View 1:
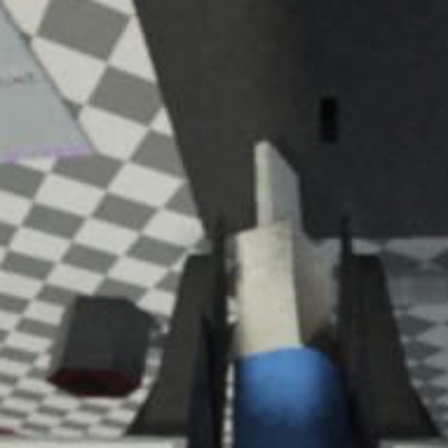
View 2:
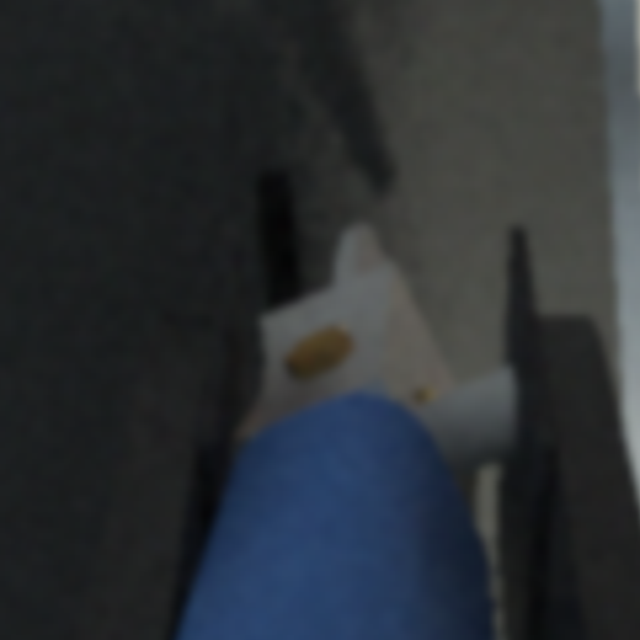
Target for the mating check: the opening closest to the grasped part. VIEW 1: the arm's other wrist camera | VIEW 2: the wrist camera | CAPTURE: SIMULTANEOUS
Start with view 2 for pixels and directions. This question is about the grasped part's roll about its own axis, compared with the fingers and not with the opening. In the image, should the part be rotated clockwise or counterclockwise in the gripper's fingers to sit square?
clockwise
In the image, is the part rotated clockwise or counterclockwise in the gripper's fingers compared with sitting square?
counterclockwise
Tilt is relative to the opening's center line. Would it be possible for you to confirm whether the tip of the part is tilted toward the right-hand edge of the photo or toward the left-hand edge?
It is tilted toward the right-hand edge.
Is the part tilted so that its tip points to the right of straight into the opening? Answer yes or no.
yes
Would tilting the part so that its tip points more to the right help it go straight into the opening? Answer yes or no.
no
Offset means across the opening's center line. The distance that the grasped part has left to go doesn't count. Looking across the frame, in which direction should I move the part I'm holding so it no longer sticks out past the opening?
To the left.
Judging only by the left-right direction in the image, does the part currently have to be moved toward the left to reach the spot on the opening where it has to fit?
Yes
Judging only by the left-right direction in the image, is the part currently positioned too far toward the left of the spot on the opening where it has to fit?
No
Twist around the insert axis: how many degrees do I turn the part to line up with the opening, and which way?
21.6°, clockwise
